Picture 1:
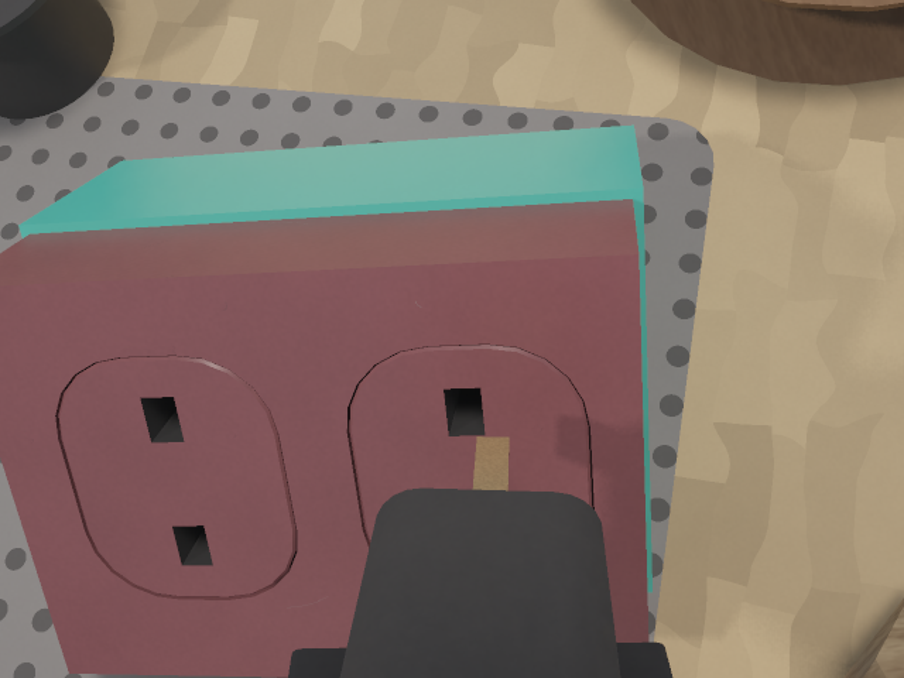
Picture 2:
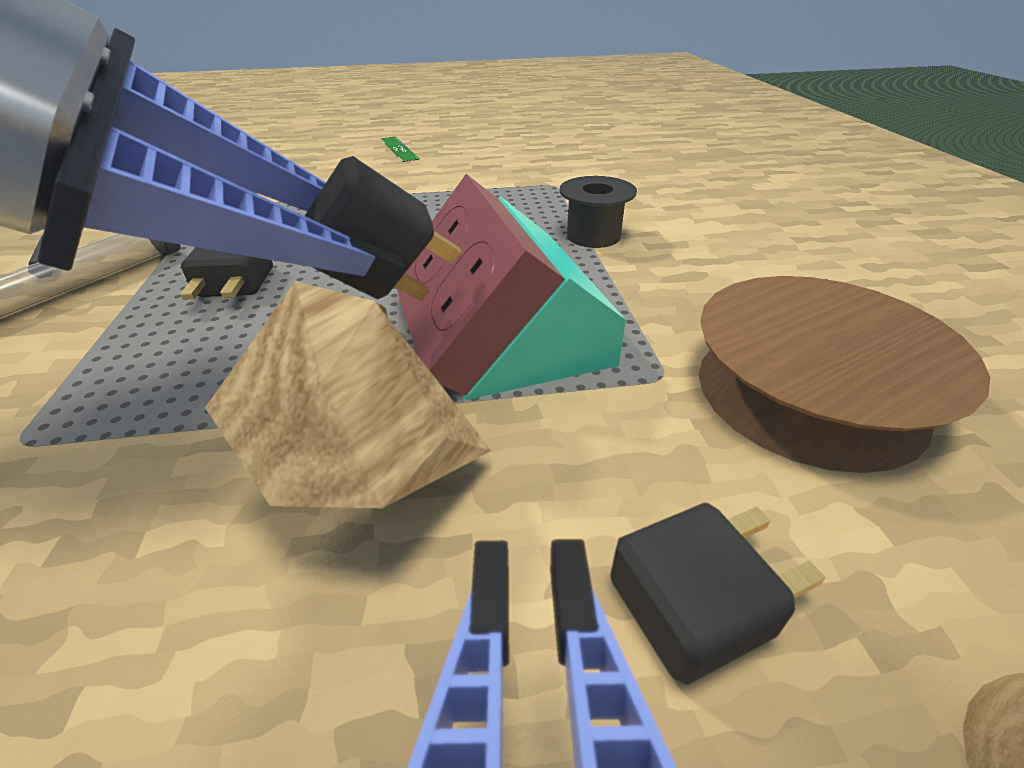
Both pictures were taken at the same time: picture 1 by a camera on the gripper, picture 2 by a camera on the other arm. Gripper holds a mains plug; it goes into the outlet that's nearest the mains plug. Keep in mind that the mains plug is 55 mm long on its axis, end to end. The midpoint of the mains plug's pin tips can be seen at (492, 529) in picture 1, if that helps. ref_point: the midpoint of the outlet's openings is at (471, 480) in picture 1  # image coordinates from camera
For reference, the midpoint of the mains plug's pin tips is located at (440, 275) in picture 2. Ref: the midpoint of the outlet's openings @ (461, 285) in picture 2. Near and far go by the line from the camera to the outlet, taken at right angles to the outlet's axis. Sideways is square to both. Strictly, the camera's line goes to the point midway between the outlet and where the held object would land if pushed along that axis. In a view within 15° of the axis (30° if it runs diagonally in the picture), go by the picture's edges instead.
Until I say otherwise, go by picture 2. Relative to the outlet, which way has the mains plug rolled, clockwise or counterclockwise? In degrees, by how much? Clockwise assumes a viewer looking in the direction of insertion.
Clockwise, 5.2°

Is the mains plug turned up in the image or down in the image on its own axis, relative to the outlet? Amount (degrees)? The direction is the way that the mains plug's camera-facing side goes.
Down, 5.2°

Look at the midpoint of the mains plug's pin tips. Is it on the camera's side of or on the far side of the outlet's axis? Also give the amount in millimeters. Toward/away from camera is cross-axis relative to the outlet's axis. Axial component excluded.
Camera's side, 4.0 mm

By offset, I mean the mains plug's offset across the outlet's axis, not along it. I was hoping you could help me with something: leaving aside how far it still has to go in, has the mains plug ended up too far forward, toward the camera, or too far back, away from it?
forward

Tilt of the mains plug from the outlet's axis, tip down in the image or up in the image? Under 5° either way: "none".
none

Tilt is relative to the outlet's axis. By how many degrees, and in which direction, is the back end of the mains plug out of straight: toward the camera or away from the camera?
3.5°, toward the camera

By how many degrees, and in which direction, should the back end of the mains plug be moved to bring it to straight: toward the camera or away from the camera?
3.5°, away from the camera

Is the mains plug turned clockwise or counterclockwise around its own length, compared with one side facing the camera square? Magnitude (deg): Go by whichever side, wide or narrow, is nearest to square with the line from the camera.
Clockwise, 22.0°

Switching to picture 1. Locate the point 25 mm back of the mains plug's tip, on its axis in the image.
(485, 664)

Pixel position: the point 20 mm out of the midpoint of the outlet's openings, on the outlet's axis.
(454, 567)

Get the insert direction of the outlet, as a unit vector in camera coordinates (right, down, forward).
[0.13, -0.41, 0.90]

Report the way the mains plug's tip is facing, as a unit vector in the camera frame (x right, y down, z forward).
[0.07, -0.41, 0.91]

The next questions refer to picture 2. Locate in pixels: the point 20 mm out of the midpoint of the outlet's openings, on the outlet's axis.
(424, 263)

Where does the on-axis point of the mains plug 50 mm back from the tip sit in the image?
(332, 213)

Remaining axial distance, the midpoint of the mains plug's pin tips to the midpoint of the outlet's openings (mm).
12.6 mm

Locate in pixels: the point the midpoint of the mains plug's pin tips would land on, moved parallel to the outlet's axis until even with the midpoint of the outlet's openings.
(463, 289)

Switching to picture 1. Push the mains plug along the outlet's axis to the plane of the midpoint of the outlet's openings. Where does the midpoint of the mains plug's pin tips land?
(500, 477)
